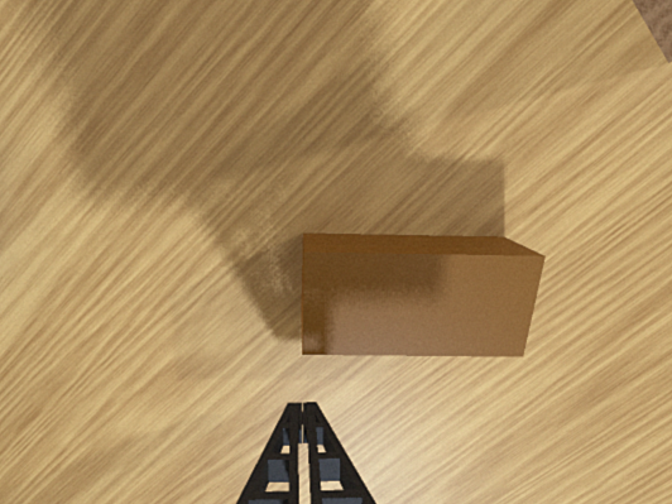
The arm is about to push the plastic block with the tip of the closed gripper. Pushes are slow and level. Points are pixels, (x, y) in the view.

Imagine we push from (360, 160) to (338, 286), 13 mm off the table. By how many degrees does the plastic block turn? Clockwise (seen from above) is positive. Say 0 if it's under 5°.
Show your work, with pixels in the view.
In the view, it goes mostly down.
The center of mass is at (408, 292).
The push's line passes left of the center of mass.
Pushing down, left of the center of mass, turns it counterclockwise.
Answer: -24
